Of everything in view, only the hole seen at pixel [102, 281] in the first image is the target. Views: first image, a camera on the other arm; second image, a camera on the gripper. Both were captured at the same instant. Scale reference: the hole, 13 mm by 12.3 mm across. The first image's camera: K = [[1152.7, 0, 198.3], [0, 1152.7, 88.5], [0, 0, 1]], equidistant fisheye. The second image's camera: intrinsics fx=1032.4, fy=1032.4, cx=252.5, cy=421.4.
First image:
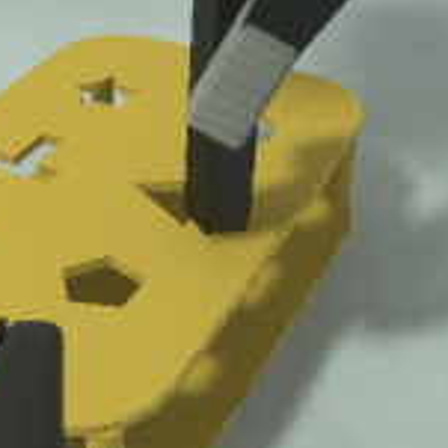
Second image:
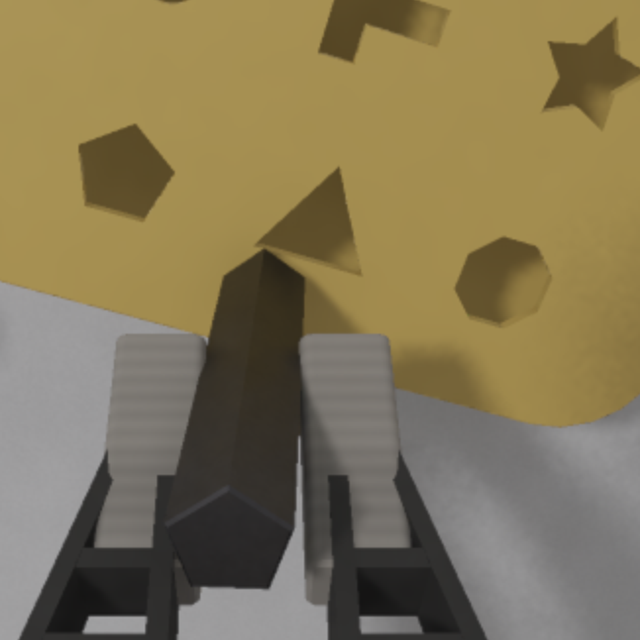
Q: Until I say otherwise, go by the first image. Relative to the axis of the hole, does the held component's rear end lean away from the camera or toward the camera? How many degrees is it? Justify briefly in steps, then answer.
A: If it were straight, the held component would be seen about 56° from end-on
It's seen about 53° from end-on
Its rear end leans 56 - 53 = 3° toward the camera, so its tip points away from the camera
Answer: toward, 3°
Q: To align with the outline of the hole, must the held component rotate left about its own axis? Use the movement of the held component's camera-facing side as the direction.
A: yes
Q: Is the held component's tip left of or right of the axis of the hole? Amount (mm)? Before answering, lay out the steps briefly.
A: Tip at (219, 215), hole at (102, 281)
Gap along the axis ≈ 1.7 mm
Pushed straight in, it lands at (219, 224)
Its miss has a component of 115.7 px right
Scale that way ≈ 6.52 px/mm
Offset = 115.7 / 6.52 = 17.7 mm
Answer: right, 17.7 mm
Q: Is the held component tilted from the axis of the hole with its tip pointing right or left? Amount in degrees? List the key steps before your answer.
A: Tip at (219, 215)
30 mm back along its center line: (230, 50)
If it were straight, that would be at (228, 44)
The difference has a component of 1.1 px right
At about 6.87 px/mm, that's 1.1 / 6.87 = 0.2 mm
Its rear end leans asin(0.2 / 30) = 0° that way
Answer: 0°
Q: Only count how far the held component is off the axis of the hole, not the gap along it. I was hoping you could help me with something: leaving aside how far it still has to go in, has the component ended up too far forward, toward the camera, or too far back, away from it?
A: back
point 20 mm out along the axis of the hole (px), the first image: (100, 166)
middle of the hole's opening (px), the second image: (123, 174)
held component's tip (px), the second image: (264, 288)
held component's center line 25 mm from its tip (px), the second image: (253, 366)
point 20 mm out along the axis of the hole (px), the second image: (103, 218)
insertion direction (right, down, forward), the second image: [0.00, -0.46, 0.89]
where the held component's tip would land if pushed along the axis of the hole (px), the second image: (264, 283)
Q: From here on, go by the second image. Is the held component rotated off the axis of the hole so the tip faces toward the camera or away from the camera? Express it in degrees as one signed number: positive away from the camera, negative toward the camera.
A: -1
